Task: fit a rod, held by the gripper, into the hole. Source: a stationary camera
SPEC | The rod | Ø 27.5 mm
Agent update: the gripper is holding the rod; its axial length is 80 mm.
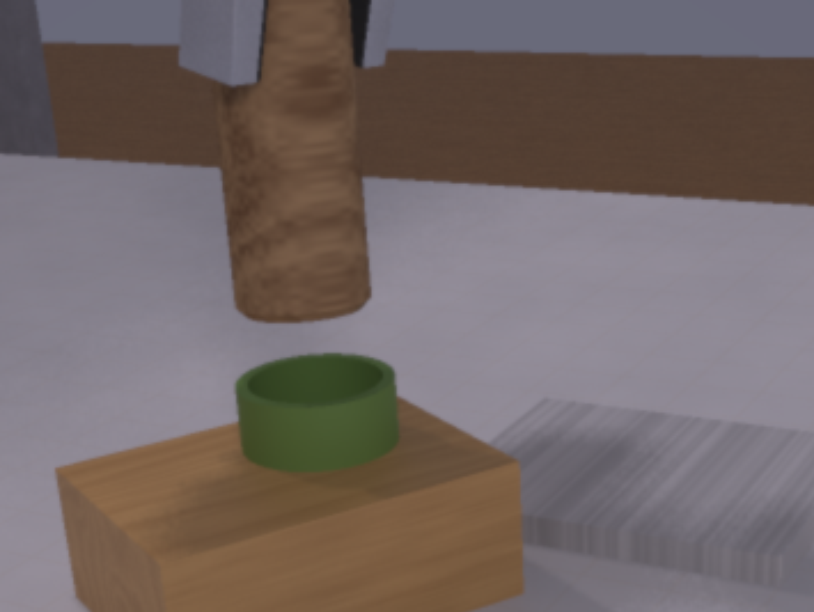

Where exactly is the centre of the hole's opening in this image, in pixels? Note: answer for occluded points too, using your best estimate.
(315, 379)

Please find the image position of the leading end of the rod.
(304, 310)

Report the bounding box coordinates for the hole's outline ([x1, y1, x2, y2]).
[247, 357, 382, 403]

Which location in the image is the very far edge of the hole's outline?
(313, 357)

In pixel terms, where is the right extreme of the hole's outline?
(382, 373)

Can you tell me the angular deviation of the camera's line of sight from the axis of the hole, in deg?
71°

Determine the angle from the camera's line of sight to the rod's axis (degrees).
79°

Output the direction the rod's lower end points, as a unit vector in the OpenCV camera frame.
[0.07, 0.94, 0.33]

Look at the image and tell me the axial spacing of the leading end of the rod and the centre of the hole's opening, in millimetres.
14 mm

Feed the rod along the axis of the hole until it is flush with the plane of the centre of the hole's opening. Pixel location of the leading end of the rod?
(310, 378)

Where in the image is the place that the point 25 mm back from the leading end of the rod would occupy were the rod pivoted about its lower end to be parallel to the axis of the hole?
(293, 186)

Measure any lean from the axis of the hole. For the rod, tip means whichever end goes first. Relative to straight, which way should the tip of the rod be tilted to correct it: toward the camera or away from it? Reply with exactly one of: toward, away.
away

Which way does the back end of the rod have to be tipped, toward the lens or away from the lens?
Toward the lens

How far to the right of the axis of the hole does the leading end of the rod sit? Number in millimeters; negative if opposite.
-1

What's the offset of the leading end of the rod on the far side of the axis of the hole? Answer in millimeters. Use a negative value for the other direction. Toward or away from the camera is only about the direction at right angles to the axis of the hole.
1

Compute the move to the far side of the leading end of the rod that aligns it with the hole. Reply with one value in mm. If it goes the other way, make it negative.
-1
